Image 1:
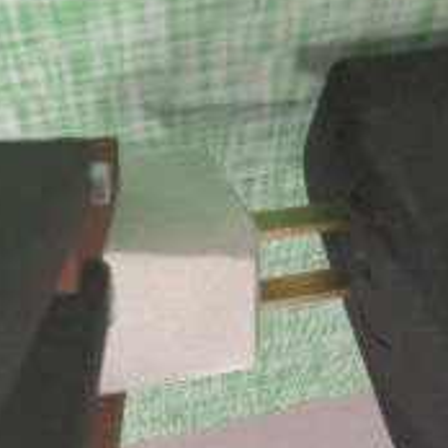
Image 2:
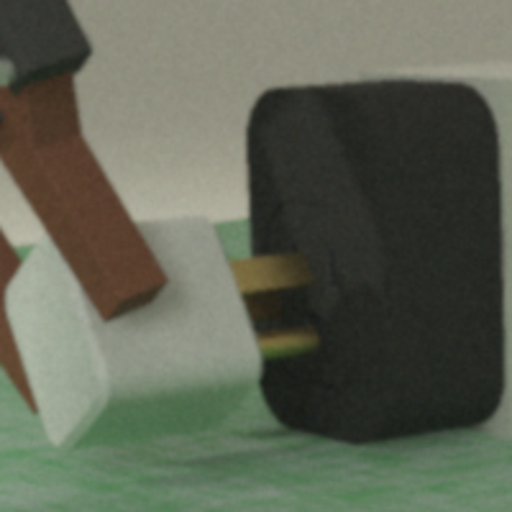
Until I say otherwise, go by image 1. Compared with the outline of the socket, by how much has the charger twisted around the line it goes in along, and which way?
Anticlockwise, 34°.

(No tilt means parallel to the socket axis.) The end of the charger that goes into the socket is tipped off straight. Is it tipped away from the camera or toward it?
away

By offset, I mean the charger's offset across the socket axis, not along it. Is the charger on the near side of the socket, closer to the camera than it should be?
No

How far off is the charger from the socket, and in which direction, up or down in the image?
0.7 mm up

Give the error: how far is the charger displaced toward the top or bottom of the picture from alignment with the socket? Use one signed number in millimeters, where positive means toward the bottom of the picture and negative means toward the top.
-0.7 mm
